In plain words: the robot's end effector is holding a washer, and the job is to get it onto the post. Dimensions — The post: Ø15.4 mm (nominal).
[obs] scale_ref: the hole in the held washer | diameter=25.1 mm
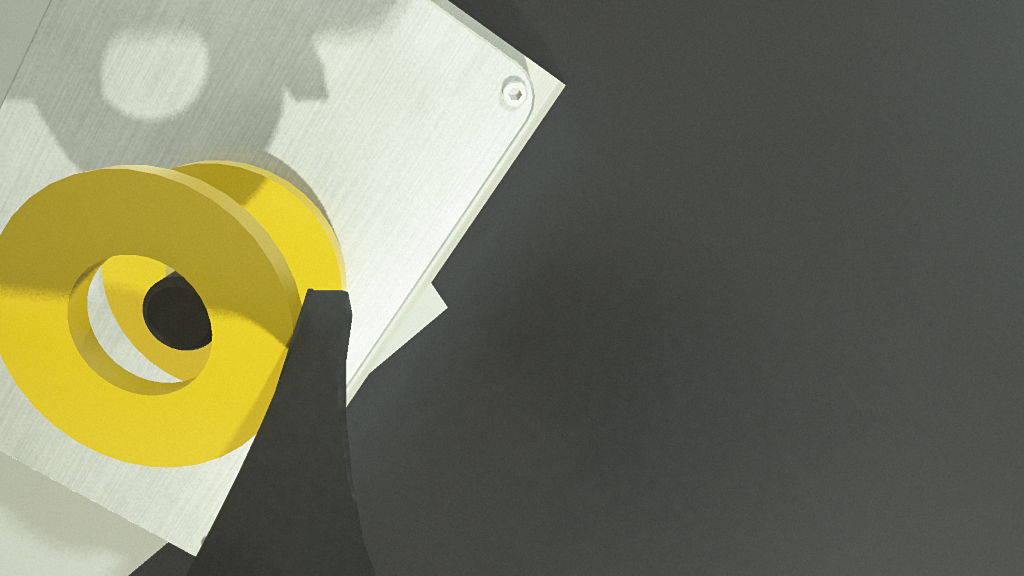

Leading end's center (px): [156, 316]
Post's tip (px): [178, 316]
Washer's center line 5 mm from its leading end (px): [141, 326]
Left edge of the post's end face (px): [147, 316]
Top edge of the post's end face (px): [174, 286]
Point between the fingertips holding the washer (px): [161, 299]
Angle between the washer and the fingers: 24.6 deg
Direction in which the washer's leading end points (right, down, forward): [0.07, -0.29, 0.96]

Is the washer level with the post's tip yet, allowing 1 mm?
No
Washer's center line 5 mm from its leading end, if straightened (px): [143, 326]
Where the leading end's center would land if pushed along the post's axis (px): [188, 293]

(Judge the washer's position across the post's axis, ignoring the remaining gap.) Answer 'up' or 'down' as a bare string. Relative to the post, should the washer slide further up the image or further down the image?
down

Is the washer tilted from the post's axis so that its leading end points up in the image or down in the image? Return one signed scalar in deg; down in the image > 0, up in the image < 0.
0.6

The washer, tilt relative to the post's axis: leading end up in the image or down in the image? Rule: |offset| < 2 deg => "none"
none

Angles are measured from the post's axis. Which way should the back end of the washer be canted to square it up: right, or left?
It should be canted right.

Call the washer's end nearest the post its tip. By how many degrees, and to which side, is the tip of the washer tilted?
4.3° to the right
